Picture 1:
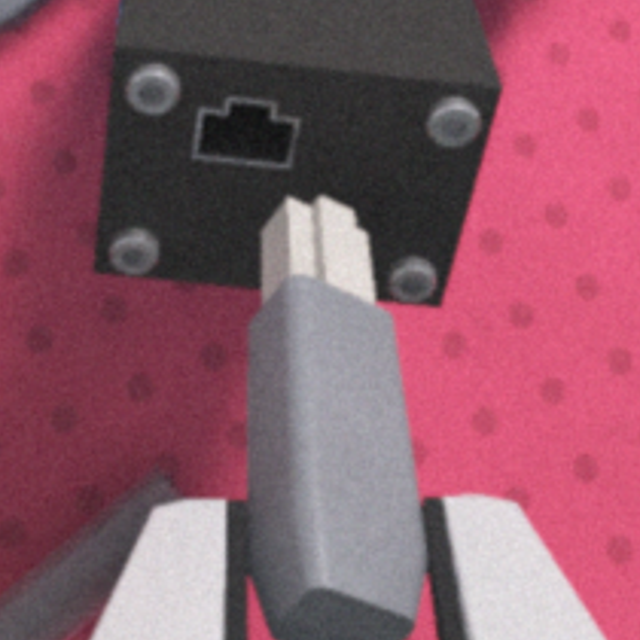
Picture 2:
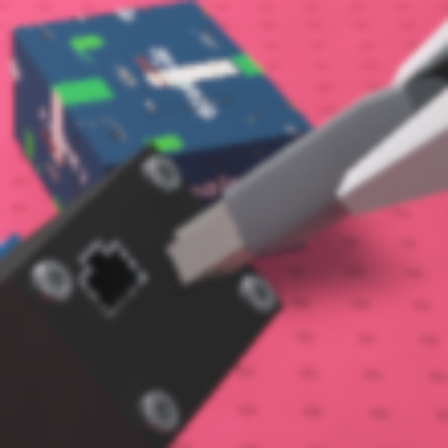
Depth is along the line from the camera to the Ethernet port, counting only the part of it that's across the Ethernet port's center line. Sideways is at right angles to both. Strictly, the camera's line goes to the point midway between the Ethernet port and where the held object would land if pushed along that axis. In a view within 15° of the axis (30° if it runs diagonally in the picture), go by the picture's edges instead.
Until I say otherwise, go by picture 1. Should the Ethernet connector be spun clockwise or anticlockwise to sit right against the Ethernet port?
anticlockwise
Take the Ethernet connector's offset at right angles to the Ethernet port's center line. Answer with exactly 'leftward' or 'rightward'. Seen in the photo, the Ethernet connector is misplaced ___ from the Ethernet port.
rightward
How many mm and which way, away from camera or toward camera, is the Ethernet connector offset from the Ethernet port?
8.3 mm away from the camera.
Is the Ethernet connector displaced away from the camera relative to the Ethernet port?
Yes
